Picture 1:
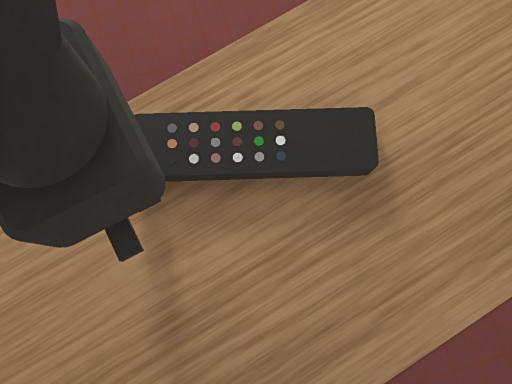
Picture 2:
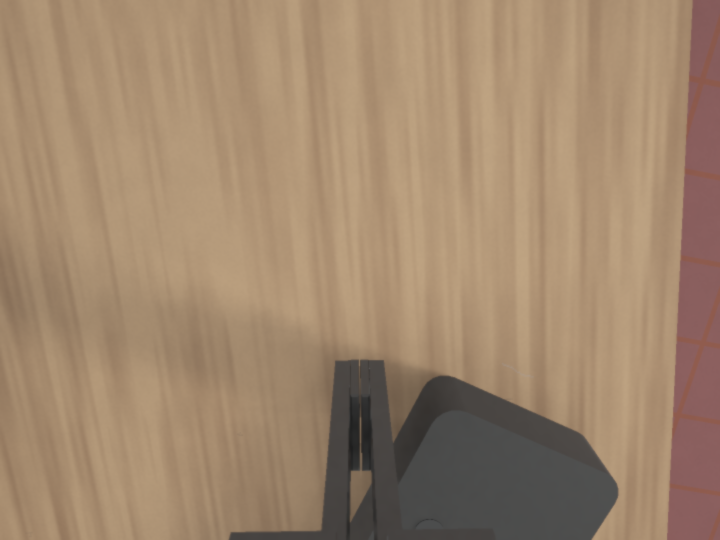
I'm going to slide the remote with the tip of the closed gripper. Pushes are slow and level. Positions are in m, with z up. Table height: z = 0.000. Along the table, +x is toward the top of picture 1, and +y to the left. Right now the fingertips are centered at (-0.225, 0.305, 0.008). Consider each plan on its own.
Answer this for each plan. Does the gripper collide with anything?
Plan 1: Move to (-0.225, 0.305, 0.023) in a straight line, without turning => No
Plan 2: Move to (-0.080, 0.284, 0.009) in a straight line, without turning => Yes
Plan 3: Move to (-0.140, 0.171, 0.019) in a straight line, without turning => Yes
